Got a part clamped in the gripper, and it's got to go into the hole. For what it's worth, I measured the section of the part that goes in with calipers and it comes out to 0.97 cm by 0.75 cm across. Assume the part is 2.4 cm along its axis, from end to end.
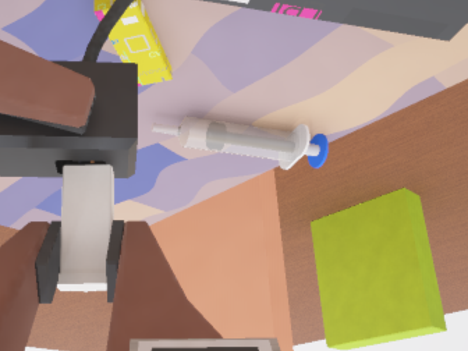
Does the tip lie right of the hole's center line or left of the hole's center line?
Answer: right
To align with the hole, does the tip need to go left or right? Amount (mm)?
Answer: left, 1.6 mm
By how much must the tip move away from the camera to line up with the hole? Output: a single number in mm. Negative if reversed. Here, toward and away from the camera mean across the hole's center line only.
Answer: 0.9
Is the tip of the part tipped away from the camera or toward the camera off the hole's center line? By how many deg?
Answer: 0°
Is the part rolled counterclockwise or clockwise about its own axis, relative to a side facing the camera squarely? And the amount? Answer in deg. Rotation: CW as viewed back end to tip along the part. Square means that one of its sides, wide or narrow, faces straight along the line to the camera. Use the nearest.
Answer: counterclockwise, 7°
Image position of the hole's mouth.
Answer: [81, 167]
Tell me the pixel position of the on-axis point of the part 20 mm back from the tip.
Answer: [87, 267]
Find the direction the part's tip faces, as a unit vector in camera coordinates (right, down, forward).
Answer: [-0.01, -0.96, 0.26]
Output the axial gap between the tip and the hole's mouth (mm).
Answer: 0.9 mm
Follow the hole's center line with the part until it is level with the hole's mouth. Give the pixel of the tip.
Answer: [89, 166]
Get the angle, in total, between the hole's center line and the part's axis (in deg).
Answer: 0°
